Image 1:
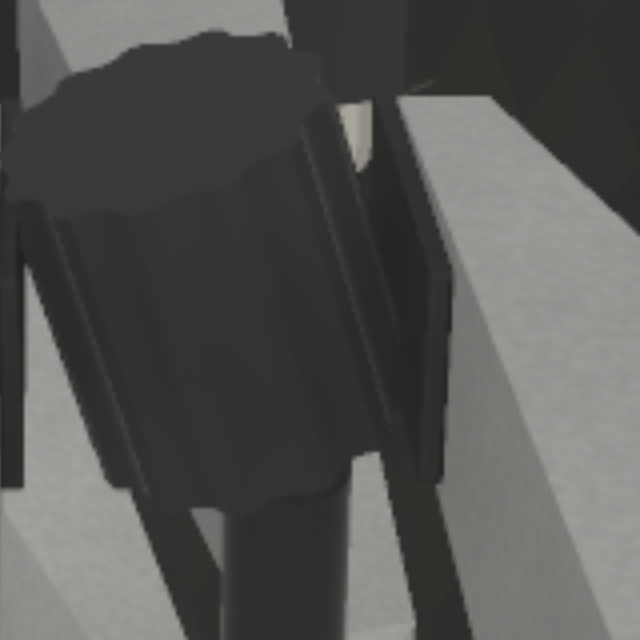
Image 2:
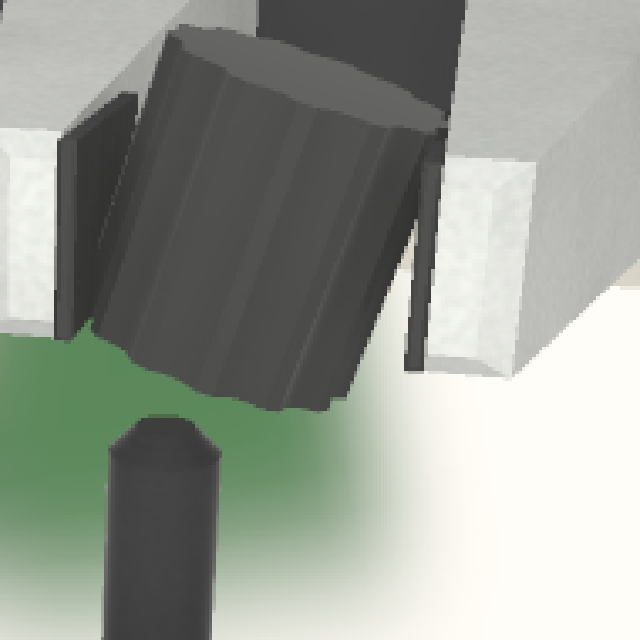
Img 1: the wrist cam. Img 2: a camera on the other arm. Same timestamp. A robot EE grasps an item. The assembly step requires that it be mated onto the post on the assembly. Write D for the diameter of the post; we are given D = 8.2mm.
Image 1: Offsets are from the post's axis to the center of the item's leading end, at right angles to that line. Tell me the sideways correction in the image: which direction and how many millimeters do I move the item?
Right, 2.3 mm
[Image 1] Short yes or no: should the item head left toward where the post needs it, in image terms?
No
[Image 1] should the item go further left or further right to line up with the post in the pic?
further right
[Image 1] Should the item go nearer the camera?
No
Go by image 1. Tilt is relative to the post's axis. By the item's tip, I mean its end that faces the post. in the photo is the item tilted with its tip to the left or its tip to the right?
right
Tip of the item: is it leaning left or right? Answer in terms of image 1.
Right.
